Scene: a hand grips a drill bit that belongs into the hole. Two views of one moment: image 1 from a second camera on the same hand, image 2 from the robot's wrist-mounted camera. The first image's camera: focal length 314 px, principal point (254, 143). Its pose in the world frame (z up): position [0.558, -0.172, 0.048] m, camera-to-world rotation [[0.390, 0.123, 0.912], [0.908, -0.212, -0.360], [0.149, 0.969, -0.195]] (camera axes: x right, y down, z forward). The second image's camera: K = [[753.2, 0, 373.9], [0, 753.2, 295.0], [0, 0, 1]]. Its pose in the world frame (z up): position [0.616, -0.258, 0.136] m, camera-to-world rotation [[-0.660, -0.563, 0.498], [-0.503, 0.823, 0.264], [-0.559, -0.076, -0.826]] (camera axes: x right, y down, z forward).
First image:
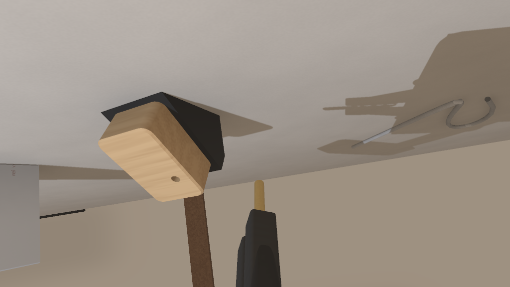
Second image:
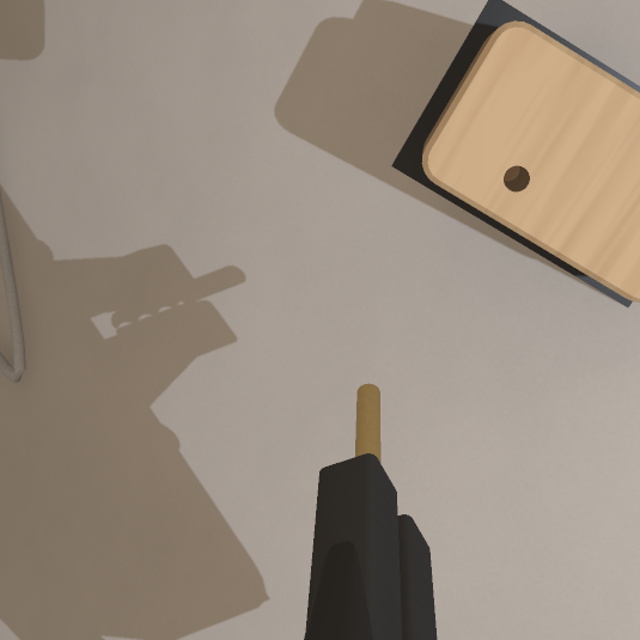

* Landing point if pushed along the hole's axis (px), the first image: (261, 166)
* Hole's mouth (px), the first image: (175, 179)

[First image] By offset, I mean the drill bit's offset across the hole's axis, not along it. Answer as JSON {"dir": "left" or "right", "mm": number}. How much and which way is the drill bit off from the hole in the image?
{"dir": "right", "mm": 32.1}
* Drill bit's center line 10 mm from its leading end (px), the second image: (368, 435)
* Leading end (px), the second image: (368, 391)
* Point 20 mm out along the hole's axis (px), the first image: (160, 221)
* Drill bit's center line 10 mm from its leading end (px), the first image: (259, 201)
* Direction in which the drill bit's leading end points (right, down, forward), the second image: [0.00, -0.52, 0.86]
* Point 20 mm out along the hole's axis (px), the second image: (534, 197)
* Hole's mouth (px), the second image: (516, 178)
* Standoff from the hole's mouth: 7.9 mm
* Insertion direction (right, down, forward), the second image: [0.07, -0.27, 0.96]

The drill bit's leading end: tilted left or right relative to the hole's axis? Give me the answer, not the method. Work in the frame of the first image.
Left

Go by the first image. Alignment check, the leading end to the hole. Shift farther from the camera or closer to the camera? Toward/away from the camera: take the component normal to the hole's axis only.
Farther
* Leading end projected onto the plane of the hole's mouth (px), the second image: (372, 372)
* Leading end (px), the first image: (259, 182)

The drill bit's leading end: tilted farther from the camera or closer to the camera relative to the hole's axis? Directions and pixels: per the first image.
Farther

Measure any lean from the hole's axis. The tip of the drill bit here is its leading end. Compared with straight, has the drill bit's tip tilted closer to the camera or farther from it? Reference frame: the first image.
Farther from the camera.

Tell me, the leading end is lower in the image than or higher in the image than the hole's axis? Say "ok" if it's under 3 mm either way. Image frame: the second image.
Lower

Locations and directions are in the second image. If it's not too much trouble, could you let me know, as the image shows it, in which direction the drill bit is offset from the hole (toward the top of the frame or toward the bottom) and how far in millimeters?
Toward the bottom of the frame, 31.7 mm
